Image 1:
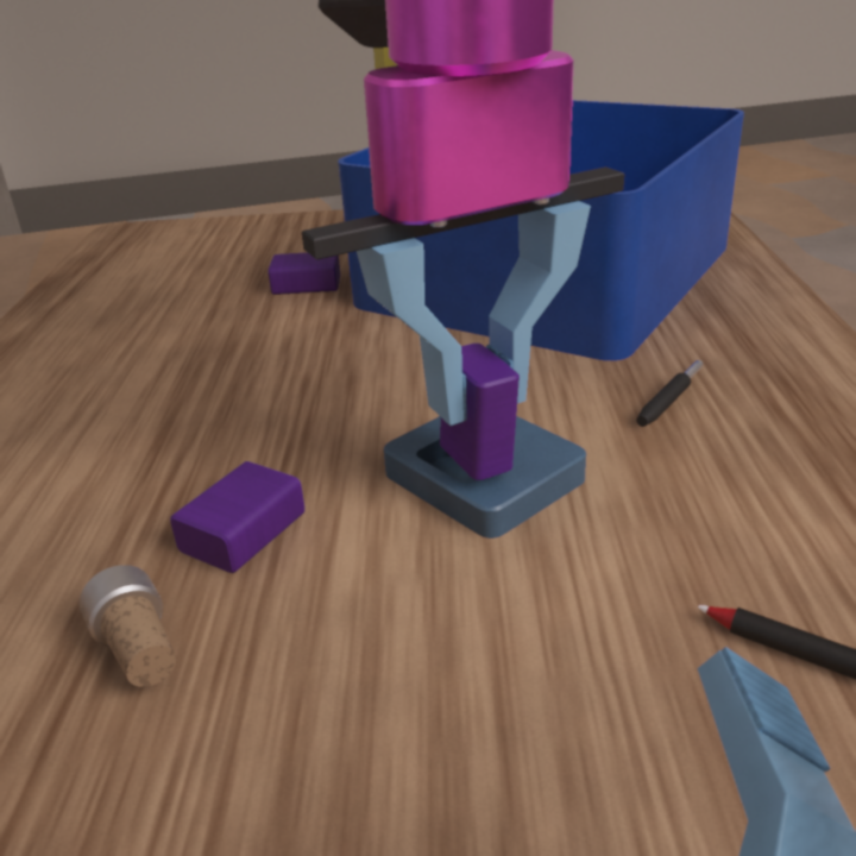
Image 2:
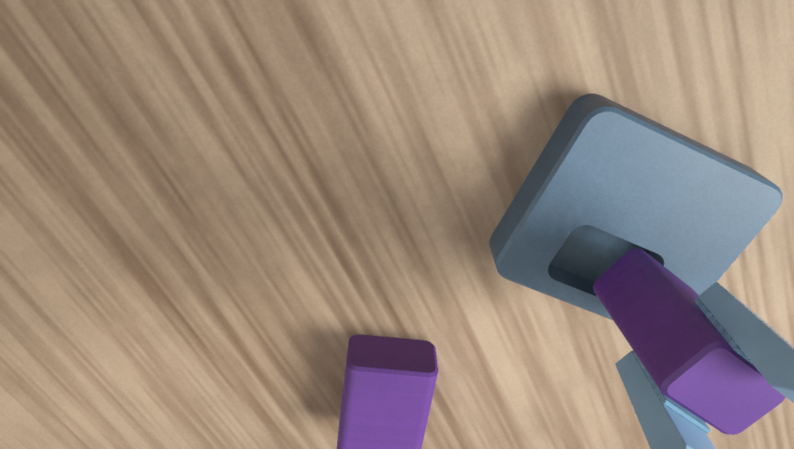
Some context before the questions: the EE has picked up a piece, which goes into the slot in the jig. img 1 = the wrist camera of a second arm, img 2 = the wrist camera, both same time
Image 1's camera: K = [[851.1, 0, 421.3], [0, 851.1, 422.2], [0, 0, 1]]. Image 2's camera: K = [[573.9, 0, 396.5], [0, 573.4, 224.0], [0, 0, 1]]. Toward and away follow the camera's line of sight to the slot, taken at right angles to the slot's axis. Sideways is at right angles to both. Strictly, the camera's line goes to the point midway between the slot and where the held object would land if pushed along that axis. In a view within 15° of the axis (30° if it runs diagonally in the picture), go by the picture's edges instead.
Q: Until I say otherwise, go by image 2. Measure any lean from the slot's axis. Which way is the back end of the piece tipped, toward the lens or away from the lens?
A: Away from the lens
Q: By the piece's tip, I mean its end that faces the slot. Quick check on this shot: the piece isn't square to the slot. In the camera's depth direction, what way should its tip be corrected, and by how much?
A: Away from the camera, 2.5°
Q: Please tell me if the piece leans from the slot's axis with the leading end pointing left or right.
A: Left
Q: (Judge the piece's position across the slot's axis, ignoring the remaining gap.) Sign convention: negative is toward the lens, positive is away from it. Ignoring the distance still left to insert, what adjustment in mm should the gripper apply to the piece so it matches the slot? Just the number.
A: -8.2
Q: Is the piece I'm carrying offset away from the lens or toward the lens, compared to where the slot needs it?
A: It's offset away from the lens.
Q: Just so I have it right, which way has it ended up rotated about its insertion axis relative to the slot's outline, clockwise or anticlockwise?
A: Clockwise
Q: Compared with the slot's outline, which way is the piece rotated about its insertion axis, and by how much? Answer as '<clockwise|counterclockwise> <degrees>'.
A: clockwise 13.7
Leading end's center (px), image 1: [475, 457]
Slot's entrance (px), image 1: [456, 458]
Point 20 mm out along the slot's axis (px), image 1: [454, 410]
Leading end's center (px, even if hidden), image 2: [642, 289]
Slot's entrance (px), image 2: [605, 267]
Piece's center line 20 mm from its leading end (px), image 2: [682, 338]
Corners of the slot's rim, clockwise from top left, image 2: [578, 220], [670, 259], [630, 309], [541, 275]
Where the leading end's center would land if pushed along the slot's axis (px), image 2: [635, 278]
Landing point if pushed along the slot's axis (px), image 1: [475, 469]
